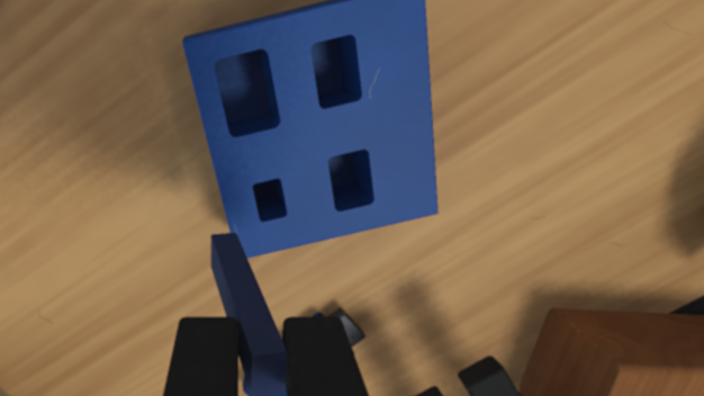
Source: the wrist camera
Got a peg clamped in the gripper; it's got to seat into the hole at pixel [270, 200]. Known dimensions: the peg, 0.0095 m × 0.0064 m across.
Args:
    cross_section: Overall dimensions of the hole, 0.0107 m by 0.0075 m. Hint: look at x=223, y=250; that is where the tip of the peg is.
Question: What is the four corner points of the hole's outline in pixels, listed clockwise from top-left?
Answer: x=251, y=184, x=280, y=177, x=288, y=216, x=260, y=222
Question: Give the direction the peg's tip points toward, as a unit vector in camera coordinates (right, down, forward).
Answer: [-0.20, -0.53, 0.82]
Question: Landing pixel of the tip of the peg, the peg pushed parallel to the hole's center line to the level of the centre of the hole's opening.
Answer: x=221, y=232
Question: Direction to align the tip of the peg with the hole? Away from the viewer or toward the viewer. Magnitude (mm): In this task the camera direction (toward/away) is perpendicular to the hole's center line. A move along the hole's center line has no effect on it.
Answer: Toward, 6 mm
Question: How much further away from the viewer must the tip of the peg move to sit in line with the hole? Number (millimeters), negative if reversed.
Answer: -6
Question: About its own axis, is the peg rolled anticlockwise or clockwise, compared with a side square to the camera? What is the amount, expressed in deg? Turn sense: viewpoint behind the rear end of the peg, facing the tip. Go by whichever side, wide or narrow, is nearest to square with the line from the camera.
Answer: Clockwise, 17 degrees
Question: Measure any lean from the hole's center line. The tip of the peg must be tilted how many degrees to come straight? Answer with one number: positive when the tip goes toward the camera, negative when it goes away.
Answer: -8°
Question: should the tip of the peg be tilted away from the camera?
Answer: yes
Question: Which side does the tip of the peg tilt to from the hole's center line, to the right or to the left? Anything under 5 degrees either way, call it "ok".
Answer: Left
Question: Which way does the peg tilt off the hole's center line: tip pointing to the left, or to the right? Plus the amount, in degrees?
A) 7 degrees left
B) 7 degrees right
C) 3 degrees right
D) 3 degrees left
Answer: A
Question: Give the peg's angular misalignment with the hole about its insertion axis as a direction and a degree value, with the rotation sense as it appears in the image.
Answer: clockwise 13 deg
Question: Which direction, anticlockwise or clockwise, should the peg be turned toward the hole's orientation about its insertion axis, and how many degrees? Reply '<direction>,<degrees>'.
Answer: anticlockwise,13
